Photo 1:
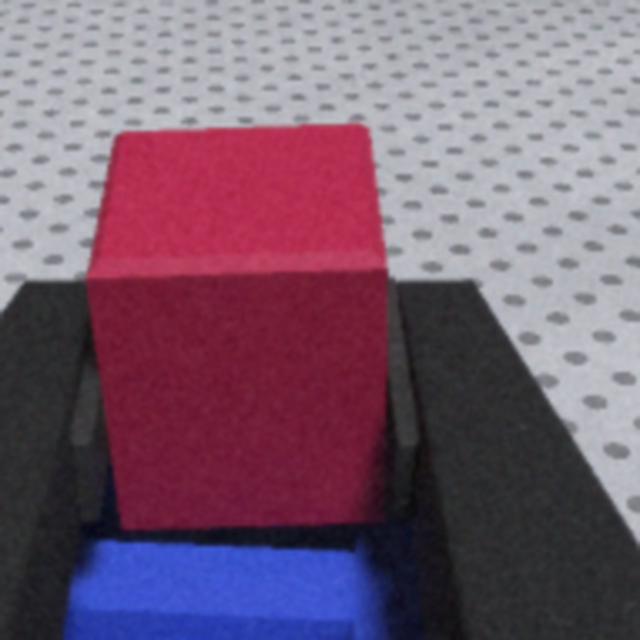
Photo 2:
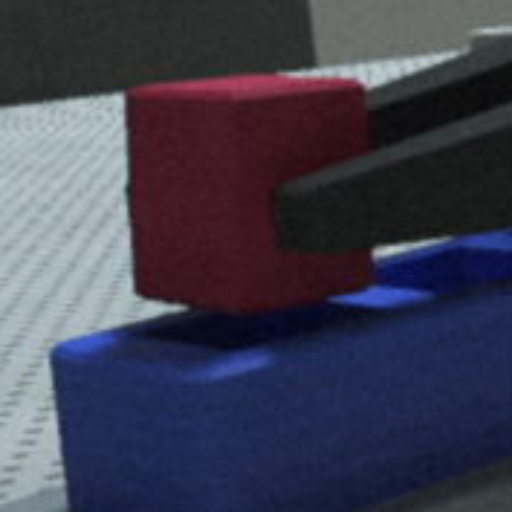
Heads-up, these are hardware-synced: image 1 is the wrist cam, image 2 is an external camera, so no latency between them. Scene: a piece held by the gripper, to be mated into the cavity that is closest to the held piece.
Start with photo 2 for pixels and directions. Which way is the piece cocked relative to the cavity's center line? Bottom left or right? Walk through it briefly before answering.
Bottom at [253, 296]
20 mm back along its center line: [246, 133]
If it were straight, that would be at [233, 134]
The difference has a component of 12.5 px right
At about 8.14 px/mm, that's 12.5 / 8.14 = 1.5 mm
Its back end leans asin(1.5 / 20) = 4° that way, so its bottom points left
So: Left
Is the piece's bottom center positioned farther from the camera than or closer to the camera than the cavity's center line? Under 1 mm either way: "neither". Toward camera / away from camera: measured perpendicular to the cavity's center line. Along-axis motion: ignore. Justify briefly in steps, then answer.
Photo 2: bottom at [253, 296], cavity at [258, 321]
Photo 1: bottom at [254, 449], cavity at [225, 459]
Let g be the gap along the axis, d the offset away from photo 2's camera, and s the offset to the right in photo 2
s ≈ -0.2 mm
In photo 2 it looks 3.1 mm out along the axis: 0.98 g + 0.19 d = 3.1
In photo 1 it looks 2.5 mm across the axis (right is positive): 0.75 d - 0.66 s = 2.5
Solving: g = 2.6 mm, d = 3.2 mm
So: Farther
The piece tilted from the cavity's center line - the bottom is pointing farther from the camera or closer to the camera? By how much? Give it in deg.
Closer, 1 degree
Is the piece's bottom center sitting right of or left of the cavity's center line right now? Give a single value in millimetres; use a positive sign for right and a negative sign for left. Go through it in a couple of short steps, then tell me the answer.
Bottom at [253, 296], cavity at [258, 321]
Gap along the axis ≈ 2.6 mm
Pushed straight in, it lands at [256, 316]
Its miss has a component of 1.6 px left
Scale that way ≈ 8.19 px/mm
Offset = 1.6 / 8.19 = 0.2 mm
So: -0.2
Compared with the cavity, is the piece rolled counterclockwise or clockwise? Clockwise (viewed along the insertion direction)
Counterclockwise
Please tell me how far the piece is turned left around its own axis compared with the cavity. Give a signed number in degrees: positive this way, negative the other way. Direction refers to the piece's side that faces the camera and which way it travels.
-4
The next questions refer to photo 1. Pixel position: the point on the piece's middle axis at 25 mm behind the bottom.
[239, 200]
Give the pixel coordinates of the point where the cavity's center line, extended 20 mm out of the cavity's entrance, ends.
[221, 263]
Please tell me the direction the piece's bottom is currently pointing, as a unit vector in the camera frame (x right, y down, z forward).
[0.04, 0.80, 0.60]
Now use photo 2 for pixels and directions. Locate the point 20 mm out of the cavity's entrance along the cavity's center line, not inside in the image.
[238, 158]
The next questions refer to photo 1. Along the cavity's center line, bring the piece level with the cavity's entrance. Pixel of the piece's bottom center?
[254, 472]
